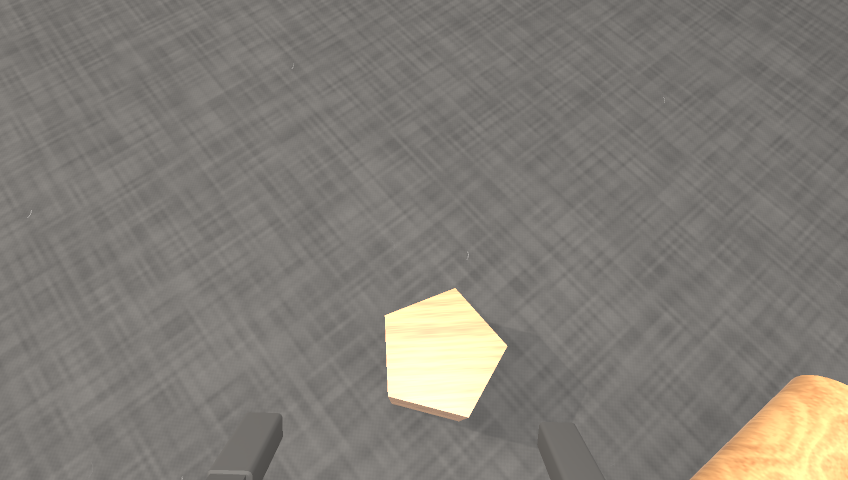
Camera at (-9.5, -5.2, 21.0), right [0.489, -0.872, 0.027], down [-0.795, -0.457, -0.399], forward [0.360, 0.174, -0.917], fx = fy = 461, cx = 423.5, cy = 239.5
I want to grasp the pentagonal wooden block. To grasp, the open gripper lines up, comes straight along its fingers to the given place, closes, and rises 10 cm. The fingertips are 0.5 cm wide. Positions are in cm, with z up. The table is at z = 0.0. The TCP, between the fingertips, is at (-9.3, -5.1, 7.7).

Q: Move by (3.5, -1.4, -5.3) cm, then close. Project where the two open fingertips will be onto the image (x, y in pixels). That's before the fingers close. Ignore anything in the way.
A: (399, 365) and (571, 371)

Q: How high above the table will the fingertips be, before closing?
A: 2.4 cm

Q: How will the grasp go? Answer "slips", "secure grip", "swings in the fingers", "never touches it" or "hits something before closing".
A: hits something before closing
